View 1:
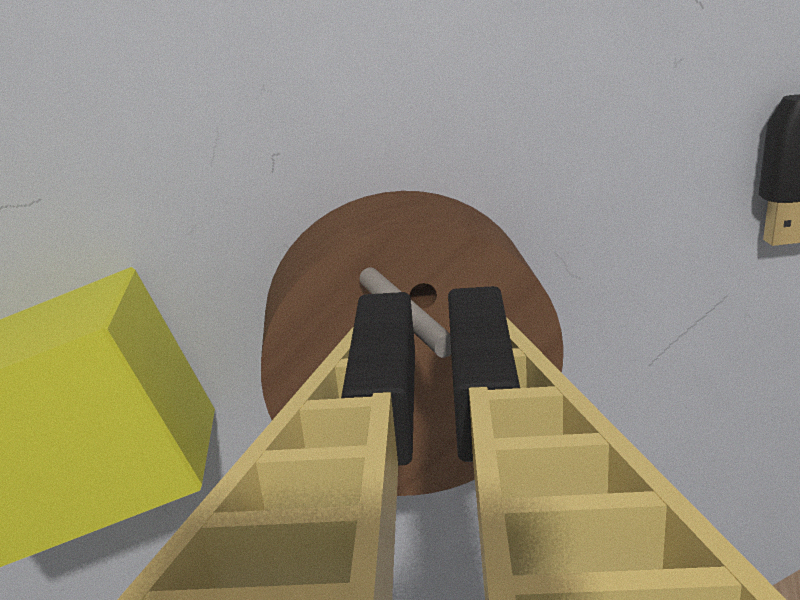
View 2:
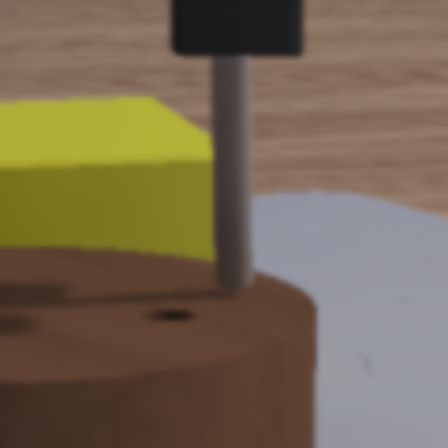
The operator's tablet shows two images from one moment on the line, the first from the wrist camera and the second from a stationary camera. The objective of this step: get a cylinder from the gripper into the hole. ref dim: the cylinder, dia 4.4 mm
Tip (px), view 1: x=369, y=277
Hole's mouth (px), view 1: x=423, y=295
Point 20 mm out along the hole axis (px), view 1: x=437, y=337
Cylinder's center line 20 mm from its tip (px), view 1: x=408, y=312
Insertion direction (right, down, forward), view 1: [-0.11, -0.41, 0.90]
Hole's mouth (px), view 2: x=168, y=315
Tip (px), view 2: x=233, y=279
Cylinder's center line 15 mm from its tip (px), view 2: x=231, y=160
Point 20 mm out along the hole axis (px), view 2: x=168, y=133
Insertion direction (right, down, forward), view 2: [0.02, 0.97, 0.23]
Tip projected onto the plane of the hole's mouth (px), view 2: x=233, y=294
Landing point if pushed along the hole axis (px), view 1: x=368, y=274
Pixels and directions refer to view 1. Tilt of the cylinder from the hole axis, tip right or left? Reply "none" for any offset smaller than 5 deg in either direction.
Left
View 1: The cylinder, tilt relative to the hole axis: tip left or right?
Left
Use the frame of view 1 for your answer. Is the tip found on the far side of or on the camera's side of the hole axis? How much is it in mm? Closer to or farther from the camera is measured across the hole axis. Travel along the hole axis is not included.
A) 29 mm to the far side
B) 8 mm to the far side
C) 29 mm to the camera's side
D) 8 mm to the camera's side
D
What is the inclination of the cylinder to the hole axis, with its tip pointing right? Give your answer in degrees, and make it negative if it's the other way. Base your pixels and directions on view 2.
1.2
